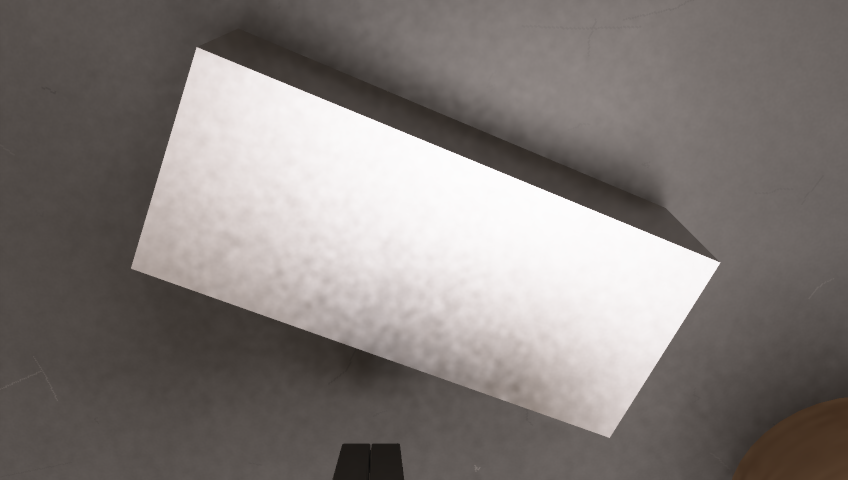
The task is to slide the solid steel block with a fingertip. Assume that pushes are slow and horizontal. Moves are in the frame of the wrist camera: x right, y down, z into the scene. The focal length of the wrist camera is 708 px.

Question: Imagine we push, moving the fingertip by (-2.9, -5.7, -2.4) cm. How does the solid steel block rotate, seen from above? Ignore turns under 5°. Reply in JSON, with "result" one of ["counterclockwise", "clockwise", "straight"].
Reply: {"result": "clockwise"}

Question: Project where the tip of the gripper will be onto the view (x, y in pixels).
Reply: (232, 235)

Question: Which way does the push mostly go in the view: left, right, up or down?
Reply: up
